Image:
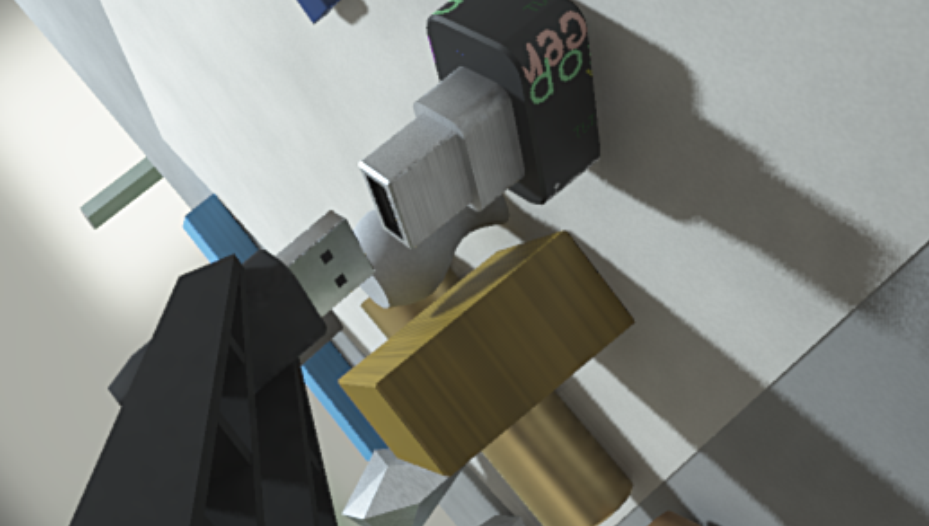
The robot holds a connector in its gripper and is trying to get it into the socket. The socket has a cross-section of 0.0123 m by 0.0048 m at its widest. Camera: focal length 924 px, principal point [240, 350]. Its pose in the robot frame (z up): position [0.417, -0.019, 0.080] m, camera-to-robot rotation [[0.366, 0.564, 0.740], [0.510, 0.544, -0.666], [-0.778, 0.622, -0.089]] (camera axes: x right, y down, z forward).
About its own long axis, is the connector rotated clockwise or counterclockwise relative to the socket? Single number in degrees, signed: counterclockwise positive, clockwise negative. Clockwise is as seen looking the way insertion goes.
+11
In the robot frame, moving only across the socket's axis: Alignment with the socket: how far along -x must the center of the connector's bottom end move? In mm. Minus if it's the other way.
0
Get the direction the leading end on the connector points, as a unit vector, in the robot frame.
[-0.02, -0.02, -1.00]
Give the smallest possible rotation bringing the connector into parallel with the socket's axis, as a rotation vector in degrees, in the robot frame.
[1, -1, 0]
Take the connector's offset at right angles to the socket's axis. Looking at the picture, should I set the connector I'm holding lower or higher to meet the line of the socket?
higher
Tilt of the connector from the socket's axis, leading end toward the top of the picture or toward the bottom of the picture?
up
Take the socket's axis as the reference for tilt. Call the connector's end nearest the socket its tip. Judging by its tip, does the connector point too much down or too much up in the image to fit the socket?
up
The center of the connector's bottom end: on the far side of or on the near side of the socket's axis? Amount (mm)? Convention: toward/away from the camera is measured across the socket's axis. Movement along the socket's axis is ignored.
0 mm
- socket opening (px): [385, 207]
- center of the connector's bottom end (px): [353, 240]
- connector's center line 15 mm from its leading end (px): [281, 301]
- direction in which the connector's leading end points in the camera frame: [0.76, -0.64, 0.09]
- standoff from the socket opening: 7 mm
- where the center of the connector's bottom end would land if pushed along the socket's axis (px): [389, 212]
